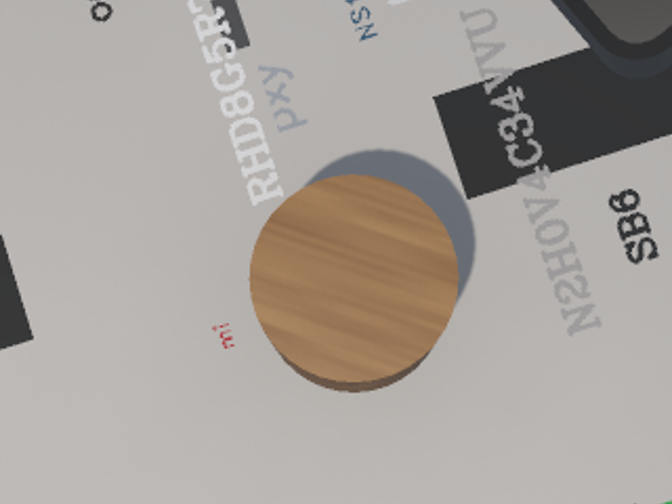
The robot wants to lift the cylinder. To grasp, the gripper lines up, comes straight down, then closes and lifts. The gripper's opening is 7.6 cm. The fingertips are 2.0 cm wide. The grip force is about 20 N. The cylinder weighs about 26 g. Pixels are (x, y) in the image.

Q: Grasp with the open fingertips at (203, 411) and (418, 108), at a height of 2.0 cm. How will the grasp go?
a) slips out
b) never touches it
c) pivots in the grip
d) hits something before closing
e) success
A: e
